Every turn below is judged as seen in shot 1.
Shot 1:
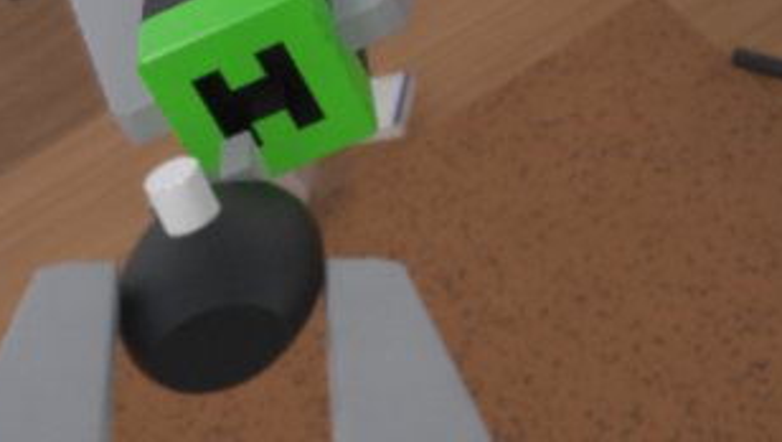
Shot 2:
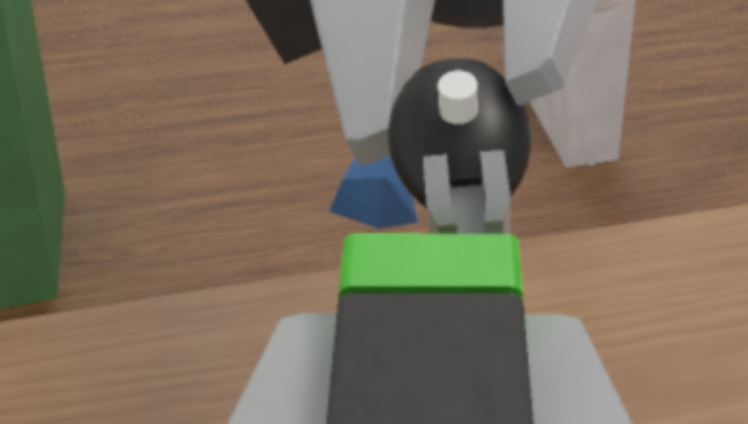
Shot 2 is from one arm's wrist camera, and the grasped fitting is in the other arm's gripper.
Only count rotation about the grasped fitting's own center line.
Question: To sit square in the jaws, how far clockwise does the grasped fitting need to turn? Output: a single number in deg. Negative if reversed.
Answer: 24

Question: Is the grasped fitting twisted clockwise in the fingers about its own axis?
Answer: no

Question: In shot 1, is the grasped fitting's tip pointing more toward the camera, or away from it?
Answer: away
